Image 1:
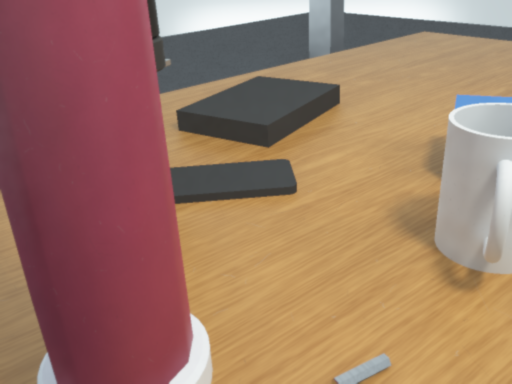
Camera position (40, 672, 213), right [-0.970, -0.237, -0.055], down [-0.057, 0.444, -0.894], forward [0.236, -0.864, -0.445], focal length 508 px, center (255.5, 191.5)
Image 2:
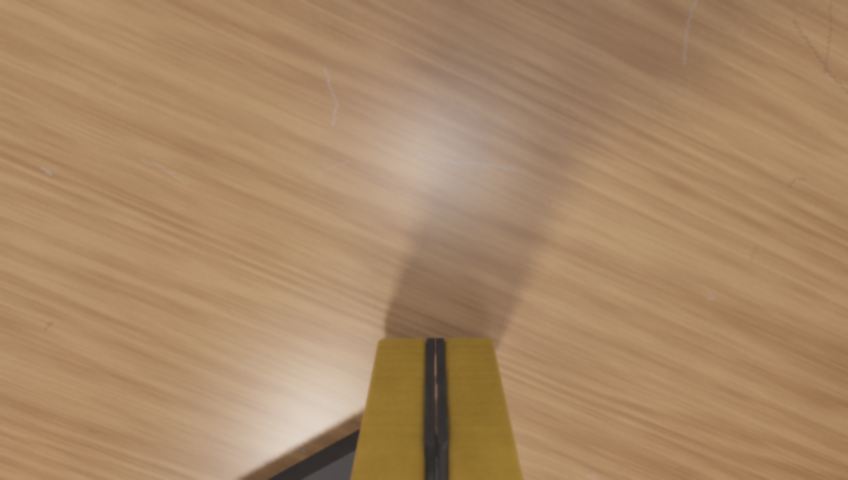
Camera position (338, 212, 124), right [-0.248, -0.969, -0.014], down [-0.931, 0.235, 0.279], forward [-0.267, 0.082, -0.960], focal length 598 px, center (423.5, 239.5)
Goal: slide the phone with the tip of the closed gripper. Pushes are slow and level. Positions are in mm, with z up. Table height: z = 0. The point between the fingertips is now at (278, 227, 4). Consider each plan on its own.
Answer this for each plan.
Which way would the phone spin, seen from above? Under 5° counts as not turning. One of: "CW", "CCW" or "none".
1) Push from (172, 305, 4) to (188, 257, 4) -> none
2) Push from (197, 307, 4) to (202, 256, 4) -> CW
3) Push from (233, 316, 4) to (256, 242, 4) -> CW
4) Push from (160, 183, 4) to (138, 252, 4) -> CW
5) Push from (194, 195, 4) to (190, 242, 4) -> none
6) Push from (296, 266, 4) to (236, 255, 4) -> none
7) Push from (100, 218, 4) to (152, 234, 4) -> none
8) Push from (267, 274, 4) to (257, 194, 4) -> CW
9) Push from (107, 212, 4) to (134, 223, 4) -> none
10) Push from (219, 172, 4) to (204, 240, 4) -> CCW
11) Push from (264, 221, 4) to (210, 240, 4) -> CCW
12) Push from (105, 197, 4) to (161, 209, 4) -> CCW
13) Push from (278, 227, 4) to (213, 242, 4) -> CCW
